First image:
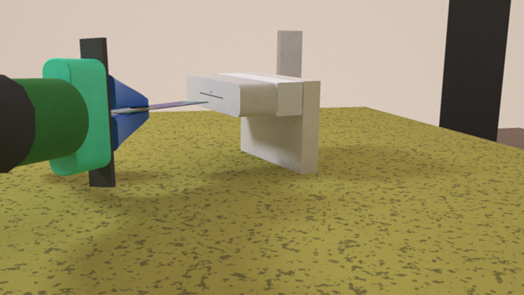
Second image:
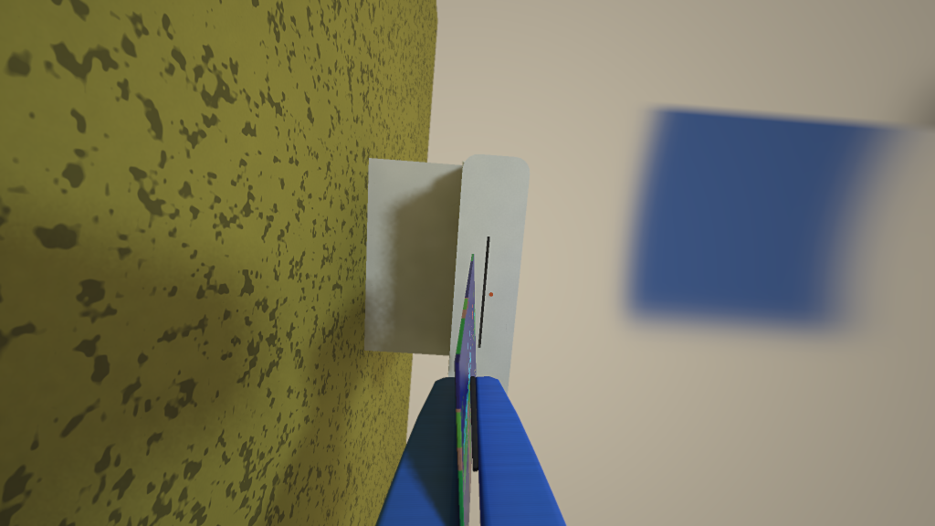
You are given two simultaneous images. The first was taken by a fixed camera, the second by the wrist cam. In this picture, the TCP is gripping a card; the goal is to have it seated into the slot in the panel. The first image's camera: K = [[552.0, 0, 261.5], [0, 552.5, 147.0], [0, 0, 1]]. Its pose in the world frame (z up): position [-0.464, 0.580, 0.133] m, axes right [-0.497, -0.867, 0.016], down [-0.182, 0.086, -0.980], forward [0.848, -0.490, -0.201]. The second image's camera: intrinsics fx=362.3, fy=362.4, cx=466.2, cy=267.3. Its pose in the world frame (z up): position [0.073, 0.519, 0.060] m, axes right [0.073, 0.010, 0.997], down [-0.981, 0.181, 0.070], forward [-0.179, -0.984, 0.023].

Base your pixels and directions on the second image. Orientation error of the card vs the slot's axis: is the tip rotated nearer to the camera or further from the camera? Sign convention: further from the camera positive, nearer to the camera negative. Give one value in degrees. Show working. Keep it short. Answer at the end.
Tip at (474, 315)
50 mm back along its center line: (468, 382)
If it were straight, that would be at (479, 369)
The difference has a component of 11.8 px further from the camera
At about 3.21 px/mm, that's 11.8 / 3.21 = 3.7 mm
Its back end leans asin(3.7 / 50) = 4° that way, so its tip points nearer to the camera
=> -4
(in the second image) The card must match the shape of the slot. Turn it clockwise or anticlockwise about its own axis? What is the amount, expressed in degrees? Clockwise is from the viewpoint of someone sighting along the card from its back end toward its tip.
clockwise, 5°
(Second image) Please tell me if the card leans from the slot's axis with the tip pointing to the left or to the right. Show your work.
Tip at (474, 315)
50 mm back along its center line: (468, 382)
If it were straight, that would be at (479, 369)
The difference has a component of 12.5 px to the left
At about 3.45 px/mm, that's 12.5 / 3.45 = 3.6 mm
Its back end leans asin(3.6 / 50) = 4° that way, so its tip points to the right
=> right
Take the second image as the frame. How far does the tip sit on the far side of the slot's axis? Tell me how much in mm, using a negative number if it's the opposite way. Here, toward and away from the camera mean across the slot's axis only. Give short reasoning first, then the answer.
The second image: tip at (474, 315), slot at (483, 293)
The first image: tip at (195, 101), slot at (211, 95)
Let g be the gap along the axis, d the offset away from the second image's camera, and s the offset to the right in the second image
s ≈ -5.8 mm
In the second image it looks 8.1 mm out along the axis: 0.26 g + 0.96 d + 0.06 s = 8.1
In the first image it looks 15.6 mm out along the axis: 0.91 g - 0.41 d + 0.05 s = 15.6
Solving: g = 19.1 mm, d = 3.6 mm
=> +3.6
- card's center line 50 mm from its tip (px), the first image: (146, 107)
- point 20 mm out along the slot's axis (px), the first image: (192, 96)
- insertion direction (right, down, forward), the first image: [0.87, -0.09, 0.49]
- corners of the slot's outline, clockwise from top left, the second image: (487, 238), (489, 238), (480, 346), (478, 345)
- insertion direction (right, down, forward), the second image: [-0.01, -0.18, 0.98]
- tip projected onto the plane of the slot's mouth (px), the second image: (472, 303)
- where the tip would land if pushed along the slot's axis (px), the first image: (213, 100)
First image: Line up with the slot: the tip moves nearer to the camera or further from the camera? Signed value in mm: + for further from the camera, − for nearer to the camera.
+4.3
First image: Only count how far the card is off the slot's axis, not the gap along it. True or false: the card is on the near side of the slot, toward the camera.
True
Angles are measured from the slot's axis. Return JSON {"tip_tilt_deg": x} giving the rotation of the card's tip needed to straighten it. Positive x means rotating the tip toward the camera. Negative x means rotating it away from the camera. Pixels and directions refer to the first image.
{"tip_tilt_deg": 5}
